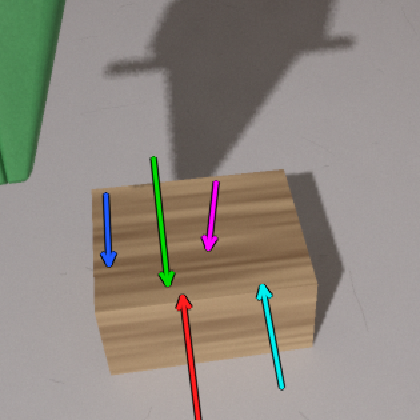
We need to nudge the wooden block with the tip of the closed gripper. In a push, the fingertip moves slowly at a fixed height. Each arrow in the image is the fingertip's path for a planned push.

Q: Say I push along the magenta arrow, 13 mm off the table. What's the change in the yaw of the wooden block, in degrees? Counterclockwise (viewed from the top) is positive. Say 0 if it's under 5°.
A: 0
